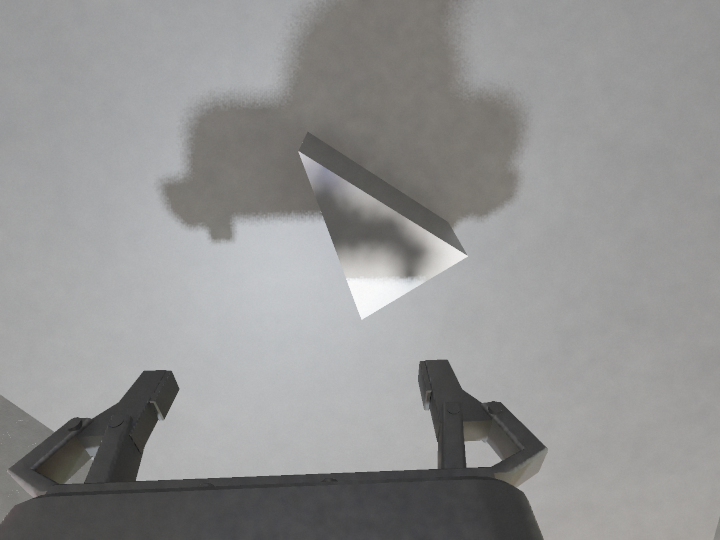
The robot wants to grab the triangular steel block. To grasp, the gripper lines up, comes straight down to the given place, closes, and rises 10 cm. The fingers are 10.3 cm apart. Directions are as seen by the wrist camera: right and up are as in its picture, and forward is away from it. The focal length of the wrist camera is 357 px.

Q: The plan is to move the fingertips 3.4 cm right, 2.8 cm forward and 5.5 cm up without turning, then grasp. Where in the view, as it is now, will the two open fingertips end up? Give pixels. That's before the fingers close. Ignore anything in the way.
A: (273, 252) and (476, 245)

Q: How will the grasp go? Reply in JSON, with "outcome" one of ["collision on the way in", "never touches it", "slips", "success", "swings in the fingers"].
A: {"outcome": "success"}

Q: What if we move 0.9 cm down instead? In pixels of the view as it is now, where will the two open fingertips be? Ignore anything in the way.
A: (176, 401) and (418, 392)

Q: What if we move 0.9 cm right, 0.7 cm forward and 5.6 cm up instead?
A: (205, 247) and (436, 240)

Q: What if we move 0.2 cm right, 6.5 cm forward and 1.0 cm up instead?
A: (235, 329) and (404, 323)

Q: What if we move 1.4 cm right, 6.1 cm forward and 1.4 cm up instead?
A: (252, 325) and (425, 319)
